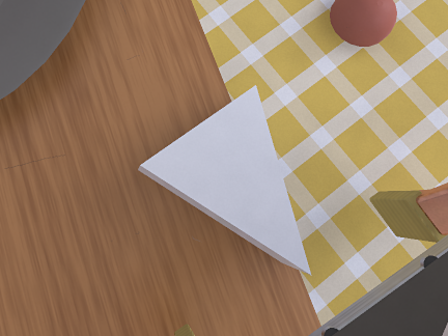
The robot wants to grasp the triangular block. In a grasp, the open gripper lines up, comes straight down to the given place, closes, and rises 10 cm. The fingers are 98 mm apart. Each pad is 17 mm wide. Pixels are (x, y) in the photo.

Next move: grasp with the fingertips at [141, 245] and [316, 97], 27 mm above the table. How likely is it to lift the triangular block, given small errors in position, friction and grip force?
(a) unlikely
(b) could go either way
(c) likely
b
